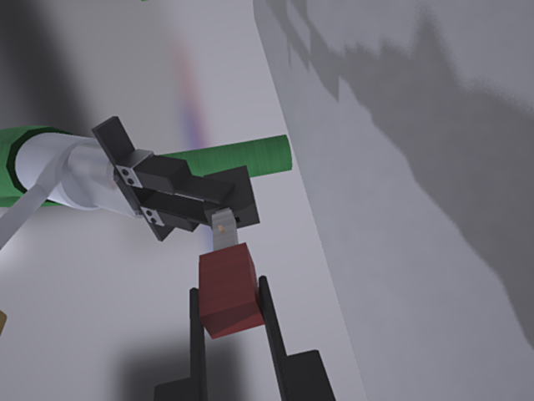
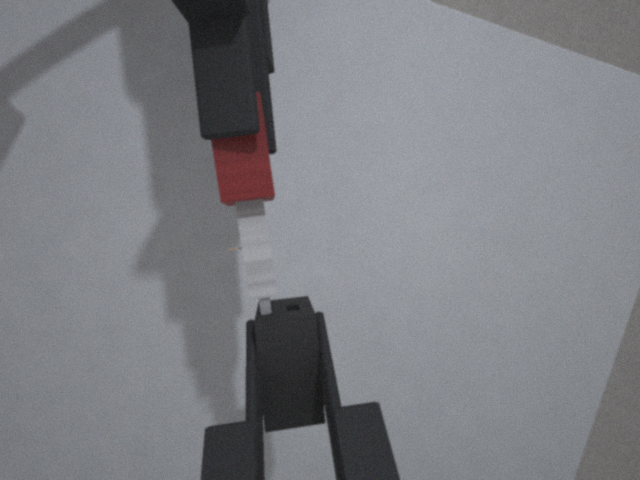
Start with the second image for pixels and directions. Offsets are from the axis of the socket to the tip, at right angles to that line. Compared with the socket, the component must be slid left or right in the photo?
Right

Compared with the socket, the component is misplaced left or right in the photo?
Left

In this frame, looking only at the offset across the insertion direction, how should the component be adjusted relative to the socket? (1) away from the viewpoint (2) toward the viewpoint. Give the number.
1

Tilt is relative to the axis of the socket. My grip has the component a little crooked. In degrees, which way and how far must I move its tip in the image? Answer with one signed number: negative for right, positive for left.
3°

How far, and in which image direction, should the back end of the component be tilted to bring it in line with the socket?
3° to the right

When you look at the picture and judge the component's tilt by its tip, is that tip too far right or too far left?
The tip is too far right.
